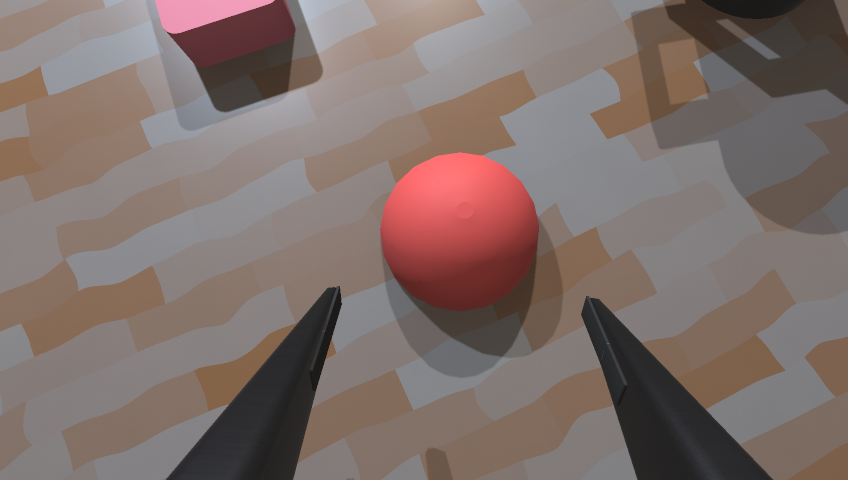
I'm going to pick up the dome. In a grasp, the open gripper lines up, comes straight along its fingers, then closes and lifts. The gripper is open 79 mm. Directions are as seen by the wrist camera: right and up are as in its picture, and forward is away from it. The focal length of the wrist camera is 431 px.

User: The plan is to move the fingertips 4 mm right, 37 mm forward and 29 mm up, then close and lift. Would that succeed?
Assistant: Yes.

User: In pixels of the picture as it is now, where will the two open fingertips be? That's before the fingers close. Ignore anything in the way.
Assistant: (367, 213) and (559, 220)

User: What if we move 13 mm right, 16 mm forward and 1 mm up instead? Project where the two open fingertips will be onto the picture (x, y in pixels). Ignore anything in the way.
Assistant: (385, 287) and (604, 296)

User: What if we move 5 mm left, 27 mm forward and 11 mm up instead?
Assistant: (342, 258) and (545, 267)

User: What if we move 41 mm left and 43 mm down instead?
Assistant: (217, 427) and (458, 438)

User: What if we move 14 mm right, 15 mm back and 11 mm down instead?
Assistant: (380, 337) and (652, 349)

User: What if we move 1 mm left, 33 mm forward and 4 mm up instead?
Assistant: (353, 275) and (549, 283)

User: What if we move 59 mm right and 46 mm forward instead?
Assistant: (496, 281) and (679, 289)
